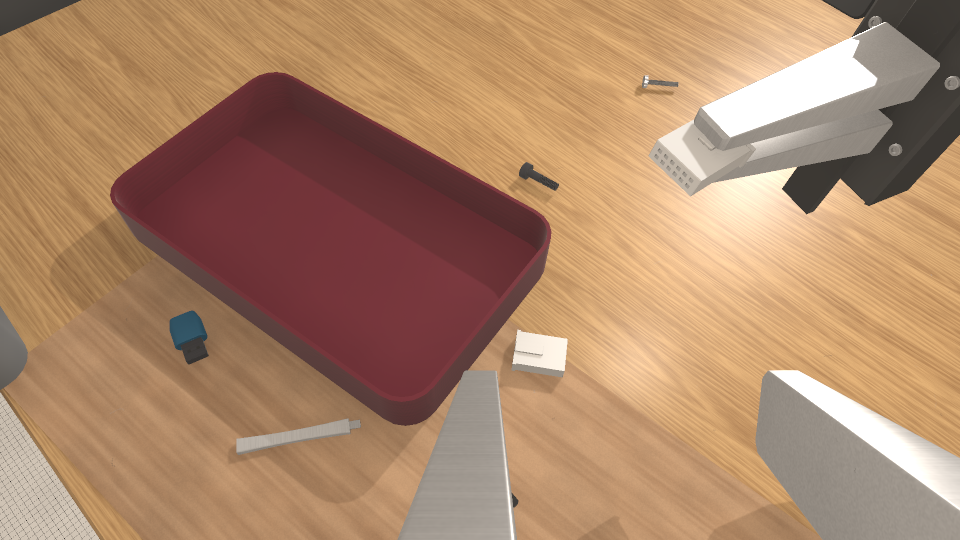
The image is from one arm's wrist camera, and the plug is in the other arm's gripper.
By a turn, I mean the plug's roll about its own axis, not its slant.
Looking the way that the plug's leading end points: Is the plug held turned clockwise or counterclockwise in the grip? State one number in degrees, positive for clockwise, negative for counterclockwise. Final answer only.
-5
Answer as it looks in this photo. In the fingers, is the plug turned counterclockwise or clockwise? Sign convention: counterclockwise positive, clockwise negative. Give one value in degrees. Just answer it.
-5
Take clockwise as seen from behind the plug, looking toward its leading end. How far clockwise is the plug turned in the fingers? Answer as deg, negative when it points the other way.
-5
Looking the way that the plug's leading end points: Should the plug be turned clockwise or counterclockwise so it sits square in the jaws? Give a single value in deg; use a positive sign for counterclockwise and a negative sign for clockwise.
-5
